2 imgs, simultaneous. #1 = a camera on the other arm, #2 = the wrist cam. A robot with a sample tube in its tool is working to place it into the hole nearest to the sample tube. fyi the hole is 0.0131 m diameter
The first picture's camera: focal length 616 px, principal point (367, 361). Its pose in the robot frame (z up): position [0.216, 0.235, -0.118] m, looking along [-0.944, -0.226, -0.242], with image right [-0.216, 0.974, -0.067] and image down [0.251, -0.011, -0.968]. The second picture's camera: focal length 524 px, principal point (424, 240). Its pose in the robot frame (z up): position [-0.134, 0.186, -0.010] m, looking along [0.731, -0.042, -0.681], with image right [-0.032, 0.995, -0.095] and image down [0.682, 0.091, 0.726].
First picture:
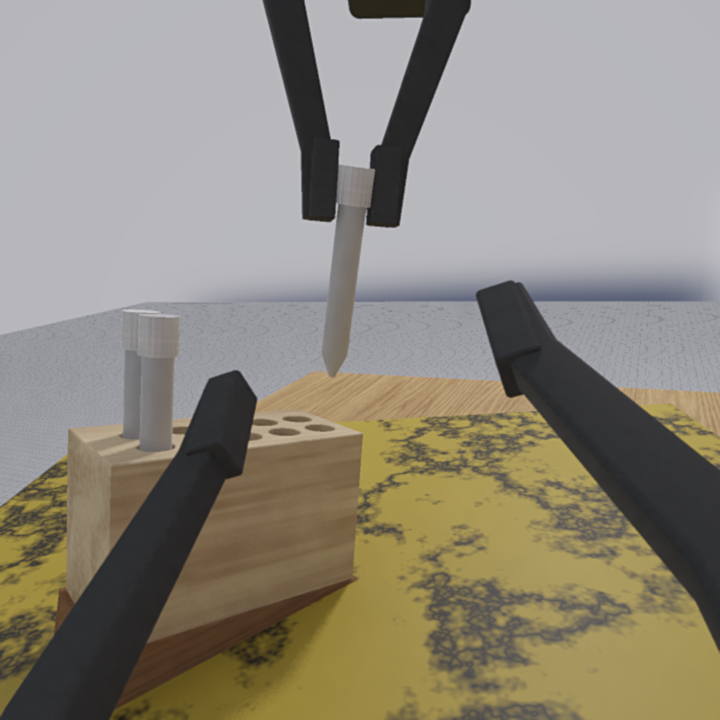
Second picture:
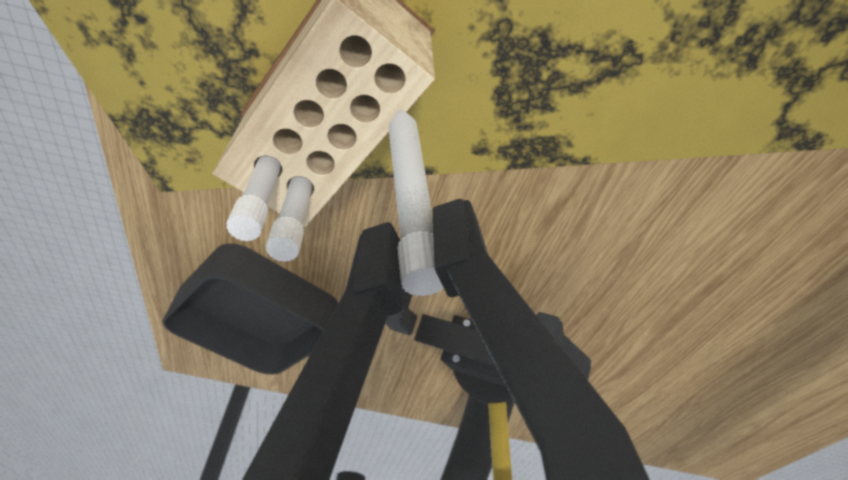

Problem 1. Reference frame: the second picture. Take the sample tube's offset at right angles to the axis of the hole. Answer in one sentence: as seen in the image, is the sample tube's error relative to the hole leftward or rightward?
Its error is rightward.
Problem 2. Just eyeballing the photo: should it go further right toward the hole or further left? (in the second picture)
It should go further left.
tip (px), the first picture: (331, 376)
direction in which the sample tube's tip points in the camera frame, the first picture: [-0.13, 0.94, 0.31]
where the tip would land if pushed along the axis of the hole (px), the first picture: (328, 431)
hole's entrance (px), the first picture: (319, 427)
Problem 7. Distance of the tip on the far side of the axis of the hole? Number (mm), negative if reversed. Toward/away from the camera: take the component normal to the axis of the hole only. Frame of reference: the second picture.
4
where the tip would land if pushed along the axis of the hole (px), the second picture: (401, 88)
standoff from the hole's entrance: 23 mm
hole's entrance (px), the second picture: (389, 79)
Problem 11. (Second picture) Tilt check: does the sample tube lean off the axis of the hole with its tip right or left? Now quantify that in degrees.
left, 6°
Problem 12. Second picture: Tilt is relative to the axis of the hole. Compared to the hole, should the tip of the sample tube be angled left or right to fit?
Right.
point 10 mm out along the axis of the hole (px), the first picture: (321, 404)
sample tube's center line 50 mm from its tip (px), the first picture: (346, 255)
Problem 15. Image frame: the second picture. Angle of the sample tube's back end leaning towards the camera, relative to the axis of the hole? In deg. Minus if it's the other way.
-10
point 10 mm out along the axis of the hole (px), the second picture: (389, 88)
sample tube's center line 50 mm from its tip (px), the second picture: (413, 201)
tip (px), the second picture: (400, 111)
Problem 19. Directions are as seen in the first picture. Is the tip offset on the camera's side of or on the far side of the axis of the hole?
camera's side
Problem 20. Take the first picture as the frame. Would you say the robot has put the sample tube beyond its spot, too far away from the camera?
No
